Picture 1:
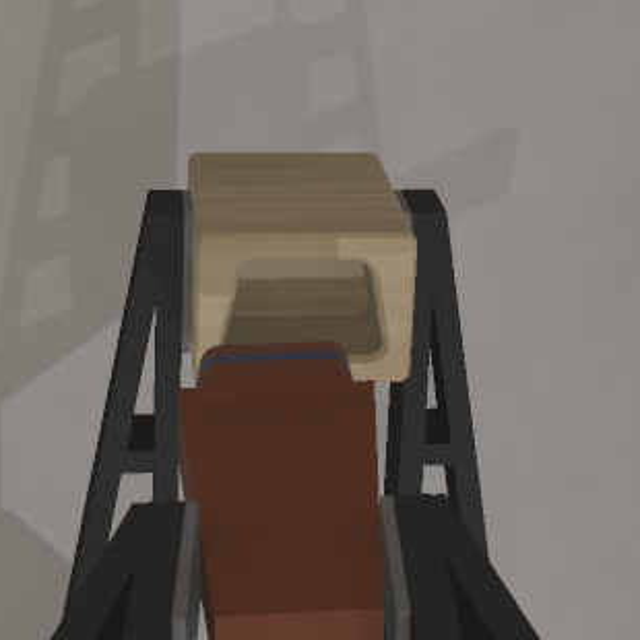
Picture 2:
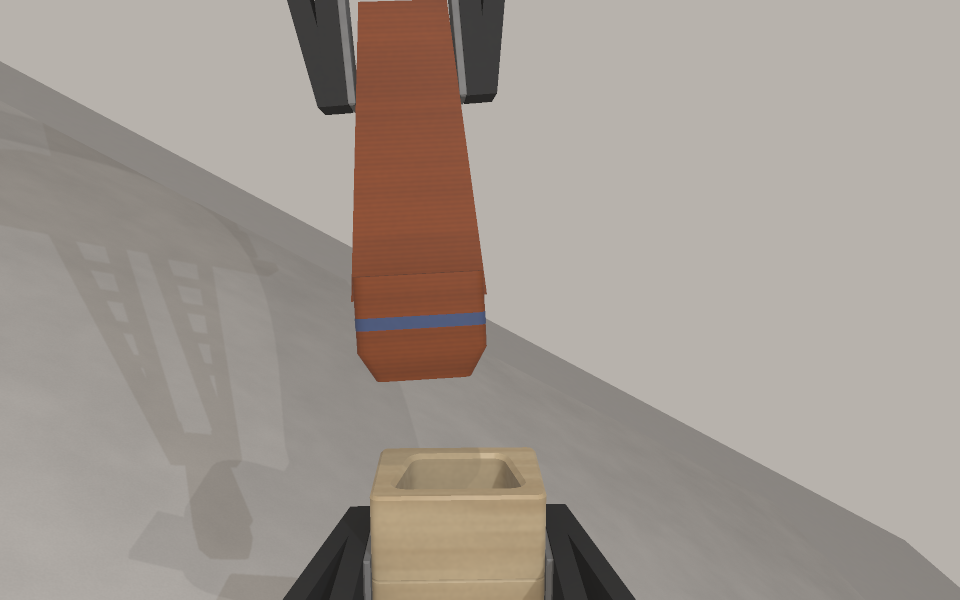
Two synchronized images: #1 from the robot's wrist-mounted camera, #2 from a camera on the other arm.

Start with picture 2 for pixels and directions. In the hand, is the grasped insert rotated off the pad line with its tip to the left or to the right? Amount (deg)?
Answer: Left, 2°
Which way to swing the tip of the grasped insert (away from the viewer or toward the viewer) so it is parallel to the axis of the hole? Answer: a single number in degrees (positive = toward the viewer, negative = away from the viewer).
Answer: -6
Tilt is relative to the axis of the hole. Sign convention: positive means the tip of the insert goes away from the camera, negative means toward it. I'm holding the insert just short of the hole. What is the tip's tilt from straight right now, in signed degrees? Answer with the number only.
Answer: -6
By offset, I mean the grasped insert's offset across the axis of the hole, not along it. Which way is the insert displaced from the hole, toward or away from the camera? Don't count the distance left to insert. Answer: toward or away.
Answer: toward
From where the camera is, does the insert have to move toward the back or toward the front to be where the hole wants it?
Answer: back
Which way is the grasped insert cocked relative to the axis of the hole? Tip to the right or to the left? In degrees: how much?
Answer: Right, 3°
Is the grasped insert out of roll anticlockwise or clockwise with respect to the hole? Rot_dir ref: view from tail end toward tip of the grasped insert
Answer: Anticlockwise
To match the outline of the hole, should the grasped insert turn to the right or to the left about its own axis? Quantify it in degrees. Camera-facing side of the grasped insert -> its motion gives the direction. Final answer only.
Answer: Left, 3°
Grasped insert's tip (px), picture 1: (272, 382)
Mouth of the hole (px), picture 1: (305, 311)
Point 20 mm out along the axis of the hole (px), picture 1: (329, 406)
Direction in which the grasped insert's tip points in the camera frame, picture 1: [-0.09, -0.14, 0.99]
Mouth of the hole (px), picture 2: (458, 469)
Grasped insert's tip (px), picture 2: (424, 373)
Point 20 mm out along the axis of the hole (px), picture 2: (457, 322)
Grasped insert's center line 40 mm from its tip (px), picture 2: (405, 53)
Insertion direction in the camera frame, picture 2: [0.00, 0.98, 0.20]
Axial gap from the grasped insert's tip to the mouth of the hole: 13.5 mm
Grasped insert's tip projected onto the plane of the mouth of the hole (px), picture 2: (425, 472)
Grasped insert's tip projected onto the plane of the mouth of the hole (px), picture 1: (261, 319)
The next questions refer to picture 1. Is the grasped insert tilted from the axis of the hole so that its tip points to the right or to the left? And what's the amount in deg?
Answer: Right, 1°
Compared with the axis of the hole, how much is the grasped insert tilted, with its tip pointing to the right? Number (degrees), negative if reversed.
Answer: +1
